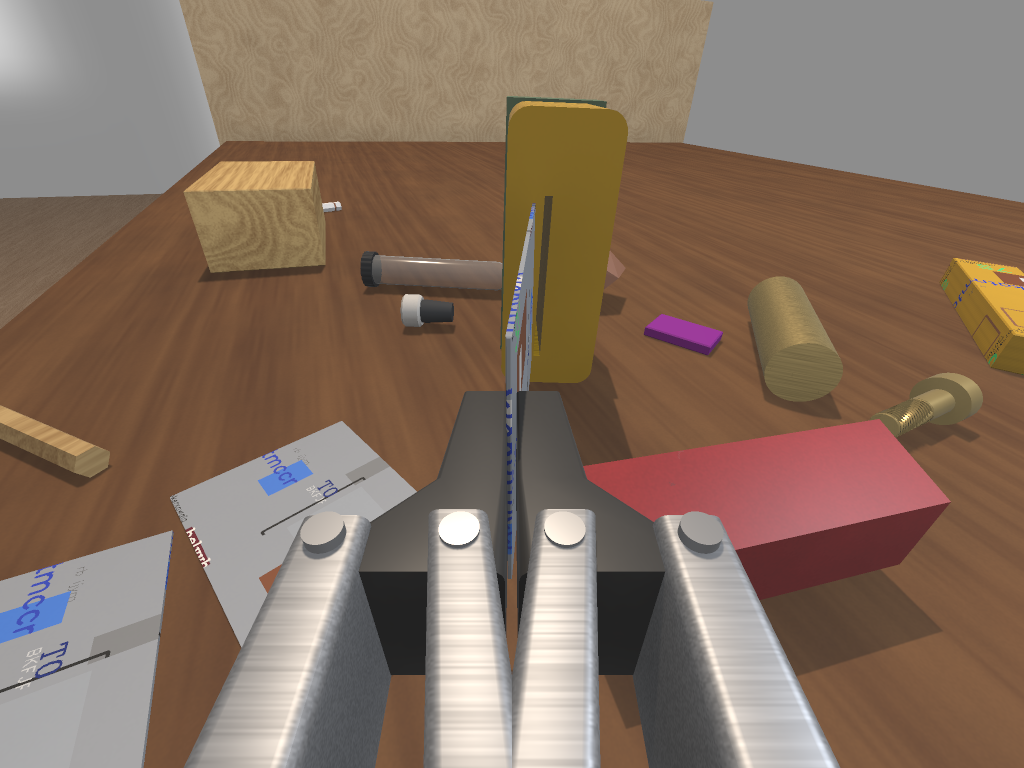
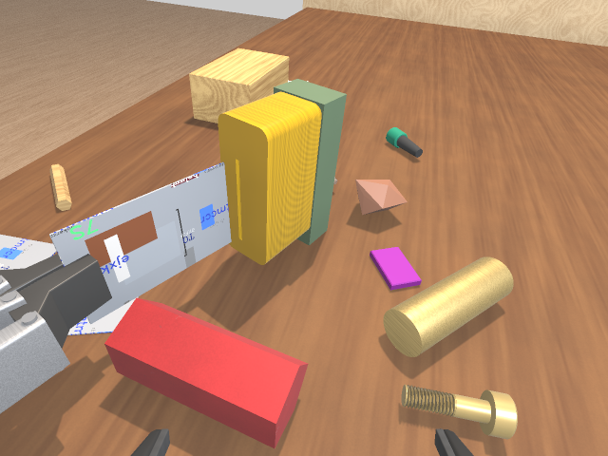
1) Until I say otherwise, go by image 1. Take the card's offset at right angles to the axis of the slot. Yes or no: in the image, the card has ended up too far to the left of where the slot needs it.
Yes

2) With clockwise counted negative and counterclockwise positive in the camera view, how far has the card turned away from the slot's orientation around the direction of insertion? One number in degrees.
+2.1°

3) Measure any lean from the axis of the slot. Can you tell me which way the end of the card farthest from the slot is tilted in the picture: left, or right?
Left

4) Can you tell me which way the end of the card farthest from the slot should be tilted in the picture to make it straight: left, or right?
Right

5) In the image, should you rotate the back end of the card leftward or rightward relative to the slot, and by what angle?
Rightward, 4.5°
